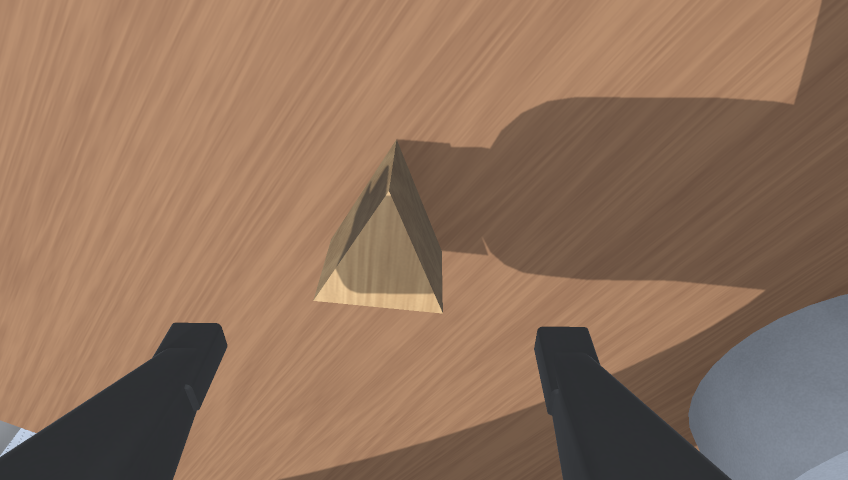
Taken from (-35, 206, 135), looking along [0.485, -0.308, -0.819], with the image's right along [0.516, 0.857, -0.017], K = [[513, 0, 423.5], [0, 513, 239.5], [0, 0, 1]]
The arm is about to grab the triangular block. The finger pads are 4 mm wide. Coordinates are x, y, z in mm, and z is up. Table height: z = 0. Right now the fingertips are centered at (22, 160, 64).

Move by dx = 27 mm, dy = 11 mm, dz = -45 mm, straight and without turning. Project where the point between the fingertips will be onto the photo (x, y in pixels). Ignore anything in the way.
(478, 265)

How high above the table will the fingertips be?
19 mm

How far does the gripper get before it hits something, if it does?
About 42 mm

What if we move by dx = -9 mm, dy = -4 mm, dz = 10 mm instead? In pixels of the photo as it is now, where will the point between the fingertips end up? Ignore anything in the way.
(325, 356)

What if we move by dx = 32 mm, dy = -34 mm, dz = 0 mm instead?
(335, 466)
